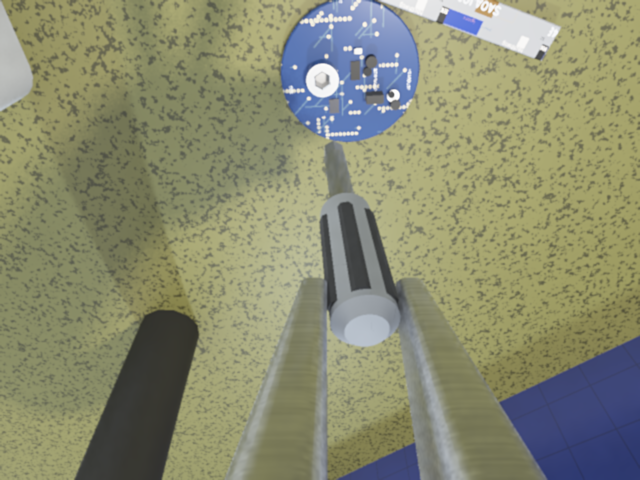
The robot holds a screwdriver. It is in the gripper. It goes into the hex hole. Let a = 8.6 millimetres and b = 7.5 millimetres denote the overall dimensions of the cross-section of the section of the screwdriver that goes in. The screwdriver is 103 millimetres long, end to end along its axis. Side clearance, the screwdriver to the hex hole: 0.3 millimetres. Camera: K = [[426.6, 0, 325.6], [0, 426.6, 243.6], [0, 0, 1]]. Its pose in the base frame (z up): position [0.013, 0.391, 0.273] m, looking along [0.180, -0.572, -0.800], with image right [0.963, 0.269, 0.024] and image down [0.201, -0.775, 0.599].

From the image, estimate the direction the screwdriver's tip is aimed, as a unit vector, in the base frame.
[-0.03, -0.04, -1.00]
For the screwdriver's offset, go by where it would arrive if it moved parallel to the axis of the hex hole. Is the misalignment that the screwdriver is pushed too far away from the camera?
Yes
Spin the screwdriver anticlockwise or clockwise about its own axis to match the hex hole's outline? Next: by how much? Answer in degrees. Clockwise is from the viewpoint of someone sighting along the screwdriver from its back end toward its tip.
3° anticlockwise
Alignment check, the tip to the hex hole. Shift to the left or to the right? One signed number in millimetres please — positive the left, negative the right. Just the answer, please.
3
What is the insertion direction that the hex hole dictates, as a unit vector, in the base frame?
[0.00, 0.00, -1.00]
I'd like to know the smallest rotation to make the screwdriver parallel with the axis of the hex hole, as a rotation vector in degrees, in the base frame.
[2, -2, 0]
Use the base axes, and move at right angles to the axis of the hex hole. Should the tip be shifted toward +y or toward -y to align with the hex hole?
+y
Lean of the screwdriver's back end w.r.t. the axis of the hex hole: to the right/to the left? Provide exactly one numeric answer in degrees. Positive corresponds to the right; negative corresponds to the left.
2
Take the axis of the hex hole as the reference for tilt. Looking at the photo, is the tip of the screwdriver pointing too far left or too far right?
It's pointing too far left.
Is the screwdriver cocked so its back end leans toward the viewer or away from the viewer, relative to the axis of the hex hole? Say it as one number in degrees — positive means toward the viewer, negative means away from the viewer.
1
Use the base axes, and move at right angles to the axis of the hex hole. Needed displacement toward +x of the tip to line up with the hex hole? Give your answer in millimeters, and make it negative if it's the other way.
-4
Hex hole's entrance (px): (322, 80)
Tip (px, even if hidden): (333, 149)
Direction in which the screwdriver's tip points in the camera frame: [-0.06, -0.58, 0.81]
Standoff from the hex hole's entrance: 86 mm
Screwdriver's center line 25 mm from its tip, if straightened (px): (335, 177)
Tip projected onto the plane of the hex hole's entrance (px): (327, 87)
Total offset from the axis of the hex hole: 5 mm
